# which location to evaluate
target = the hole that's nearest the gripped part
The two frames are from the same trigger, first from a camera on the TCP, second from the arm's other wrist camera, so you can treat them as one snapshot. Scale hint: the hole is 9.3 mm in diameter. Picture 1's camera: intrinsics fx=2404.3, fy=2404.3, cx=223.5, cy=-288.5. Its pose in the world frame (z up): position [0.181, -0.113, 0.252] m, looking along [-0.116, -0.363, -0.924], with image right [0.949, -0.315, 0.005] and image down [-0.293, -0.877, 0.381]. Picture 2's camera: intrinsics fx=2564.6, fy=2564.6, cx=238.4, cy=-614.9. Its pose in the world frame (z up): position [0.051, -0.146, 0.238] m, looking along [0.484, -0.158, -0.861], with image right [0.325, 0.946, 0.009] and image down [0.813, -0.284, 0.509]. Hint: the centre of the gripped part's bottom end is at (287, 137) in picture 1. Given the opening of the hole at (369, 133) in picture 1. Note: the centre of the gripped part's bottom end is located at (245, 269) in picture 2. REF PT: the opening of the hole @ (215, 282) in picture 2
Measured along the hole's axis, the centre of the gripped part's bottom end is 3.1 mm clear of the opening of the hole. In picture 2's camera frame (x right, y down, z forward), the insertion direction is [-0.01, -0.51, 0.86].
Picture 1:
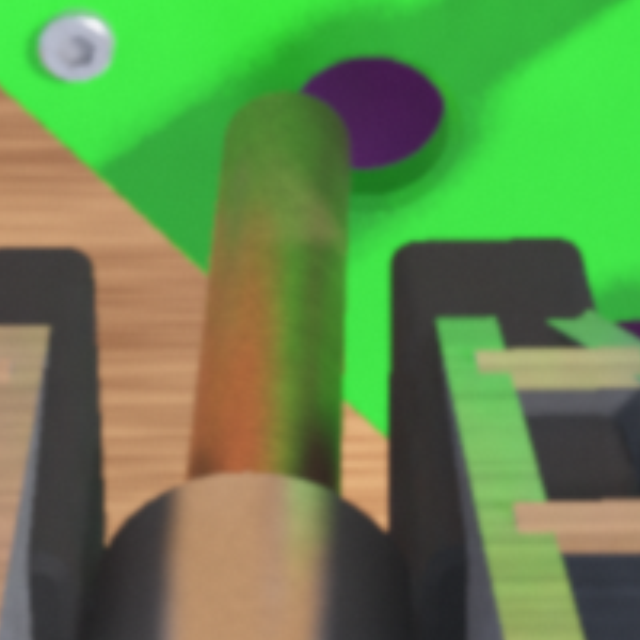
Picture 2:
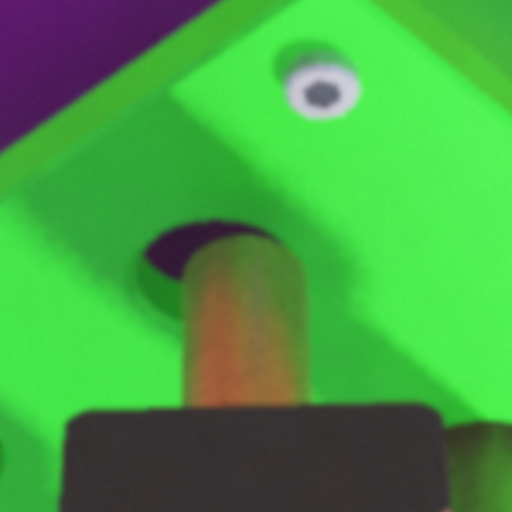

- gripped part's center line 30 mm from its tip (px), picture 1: (261, 511)
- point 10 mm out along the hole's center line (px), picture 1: (380, 235)
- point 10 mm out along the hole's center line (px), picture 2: (215, 429)
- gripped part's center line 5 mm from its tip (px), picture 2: (245, 338)
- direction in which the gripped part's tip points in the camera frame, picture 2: [0.00, -0.45, 0.89]
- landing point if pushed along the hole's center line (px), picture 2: (244, 225)
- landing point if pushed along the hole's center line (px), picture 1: (286, 106)

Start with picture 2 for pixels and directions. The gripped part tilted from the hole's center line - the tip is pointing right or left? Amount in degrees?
right, 0.2 deg

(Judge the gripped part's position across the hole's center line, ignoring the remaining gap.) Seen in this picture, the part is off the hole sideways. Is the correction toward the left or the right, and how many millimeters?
Toward the left, 1.7 mm

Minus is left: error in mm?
1.7 mm

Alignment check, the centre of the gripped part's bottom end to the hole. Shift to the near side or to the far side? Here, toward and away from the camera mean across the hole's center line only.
far side

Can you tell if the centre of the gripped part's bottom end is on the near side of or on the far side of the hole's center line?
near side
